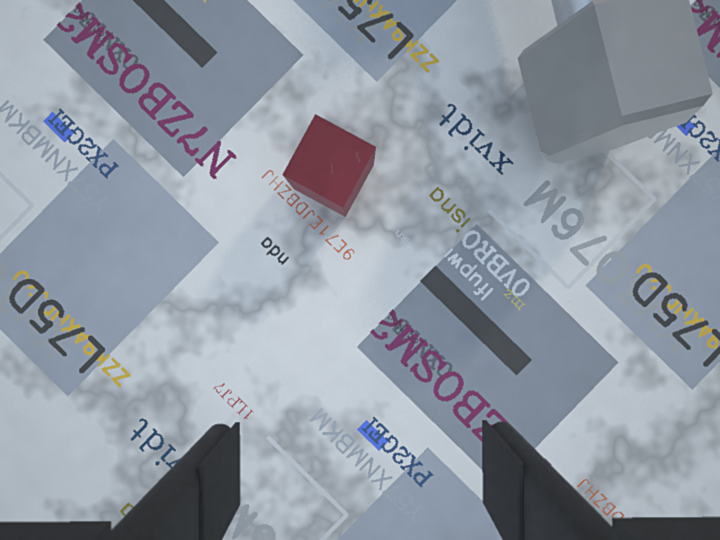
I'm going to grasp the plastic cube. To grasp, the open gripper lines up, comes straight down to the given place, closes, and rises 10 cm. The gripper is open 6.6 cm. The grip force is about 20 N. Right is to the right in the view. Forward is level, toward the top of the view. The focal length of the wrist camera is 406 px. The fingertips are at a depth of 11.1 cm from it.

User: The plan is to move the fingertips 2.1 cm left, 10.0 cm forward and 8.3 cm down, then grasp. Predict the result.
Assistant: It's held firmly, and lifts cleanly.

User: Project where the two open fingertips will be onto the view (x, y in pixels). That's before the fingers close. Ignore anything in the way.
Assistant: [249, 172] and [386, 171]

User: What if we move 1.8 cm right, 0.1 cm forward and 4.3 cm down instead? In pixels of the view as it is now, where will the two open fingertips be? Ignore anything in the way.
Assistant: [321, 407] and [495, 406]

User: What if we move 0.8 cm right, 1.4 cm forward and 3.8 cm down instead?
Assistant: [292, 376] and [472, 375]
